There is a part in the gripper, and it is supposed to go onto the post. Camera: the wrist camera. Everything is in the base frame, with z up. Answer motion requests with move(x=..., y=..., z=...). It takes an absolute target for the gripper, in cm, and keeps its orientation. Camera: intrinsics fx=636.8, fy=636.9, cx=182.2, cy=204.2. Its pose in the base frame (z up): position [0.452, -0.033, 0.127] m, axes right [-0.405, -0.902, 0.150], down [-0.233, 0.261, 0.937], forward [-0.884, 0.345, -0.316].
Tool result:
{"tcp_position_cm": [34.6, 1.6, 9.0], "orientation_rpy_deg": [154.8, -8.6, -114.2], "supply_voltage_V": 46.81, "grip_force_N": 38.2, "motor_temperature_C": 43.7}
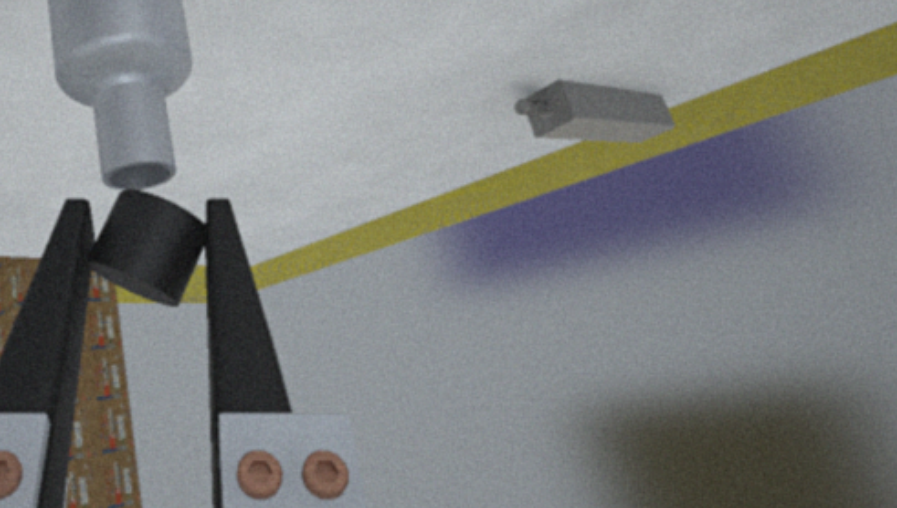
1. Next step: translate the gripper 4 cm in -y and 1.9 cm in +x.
move(x=36.5, y=-2.4, z=9.0)

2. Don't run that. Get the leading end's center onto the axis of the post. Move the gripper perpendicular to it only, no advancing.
move(x=35.0, y=1.9, z=9.0)
